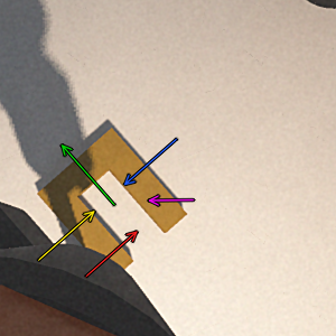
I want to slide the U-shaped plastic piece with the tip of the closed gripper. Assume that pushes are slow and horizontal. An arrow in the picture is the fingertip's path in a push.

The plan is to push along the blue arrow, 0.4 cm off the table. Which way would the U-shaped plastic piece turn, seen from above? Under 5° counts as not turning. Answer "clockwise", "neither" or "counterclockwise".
neither
